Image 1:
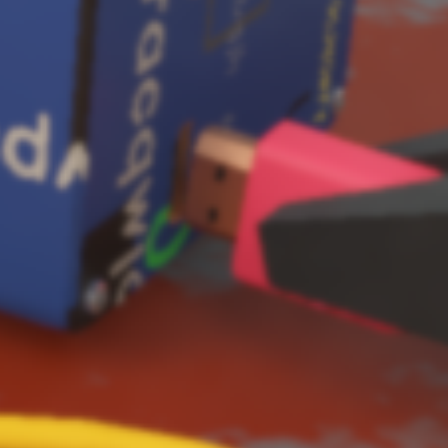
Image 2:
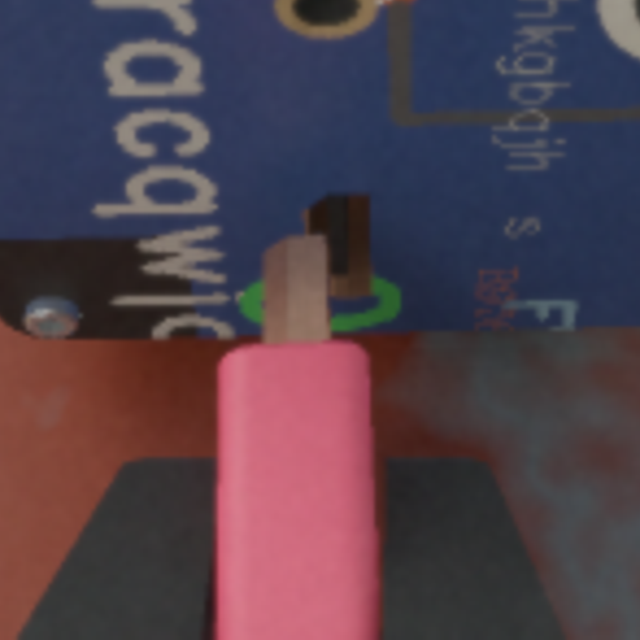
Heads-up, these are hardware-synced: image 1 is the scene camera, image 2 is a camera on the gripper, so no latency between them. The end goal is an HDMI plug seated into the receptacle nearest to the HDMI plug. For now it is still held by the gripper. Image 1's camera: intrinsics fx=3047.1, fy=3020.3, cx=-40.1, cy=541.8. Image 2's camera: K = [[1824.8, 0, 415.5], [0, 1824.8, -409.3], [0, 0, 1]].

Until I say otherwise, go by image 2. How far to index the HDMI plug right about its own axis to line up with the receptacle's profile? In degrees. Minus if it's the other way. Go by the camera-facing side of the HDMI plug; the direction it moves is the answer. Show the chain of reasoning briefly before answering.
Across its tip, its midline runs from (266, 281) to (327, 277)
Matched to the receptacle, that would run from (266, 281) to (327, 277)
So it's rolled about 0°
Final answer: 0

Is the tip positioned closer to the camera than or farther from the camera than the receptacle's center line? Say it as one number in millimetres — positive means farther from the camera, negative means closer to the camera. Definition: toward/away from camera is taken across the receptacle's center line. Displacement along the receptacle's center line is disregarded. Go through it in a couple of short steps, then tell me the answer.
Image 2: tip at (297, 279), receptacle at (338, 247)
Image 1: tip at (194, 177), receptacle at (178, 174)
Let g be the gap along the axis, d the offset away from image 2's camera, and s the offset to the right in image 2
s ≈ -3.0 mm
In image 2 it looks 2.2 mm out along the axis: 0.86 g + 0.51 d + 0.01 s = 2.2
In image 1 it looks -0.2 mm across the axis (down is positive): 0.9 d - 0.43 s = -0.2
Solving: g = 3.6 mm, d = -1.7 mm
Final answer: -1.7

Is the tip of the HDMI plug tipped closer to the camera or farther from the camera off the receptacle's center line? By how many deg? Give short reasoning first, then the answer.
Tip at (297, 279)
20 mm back along its center line: (301, 572)
If it were straight, that would be at (290, 564)
The difference has a component of 9.2 px farther from the camera
At about 6.64 px/mm, that's 9.2 / 6.64 = 1.4 mm
Its tail end leans asin(1.4 / 20) = 4° that way, so its tip points closer to the camera
Final answer: closer, 4 degrees
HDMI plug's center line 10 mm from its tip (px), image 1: (264, 201)
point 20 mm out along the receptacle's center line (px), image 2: (336, 518)
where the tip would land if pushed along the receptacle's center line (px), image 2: (298, 235)
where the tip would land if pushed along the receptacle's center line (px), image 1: (169, 170)

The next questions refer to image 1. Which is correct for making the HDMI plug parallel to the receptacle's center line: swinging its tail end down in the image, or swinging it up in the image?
up

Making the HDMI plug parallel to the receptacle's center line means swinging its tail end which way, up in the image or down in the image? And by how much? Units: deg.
up, 3 degrees
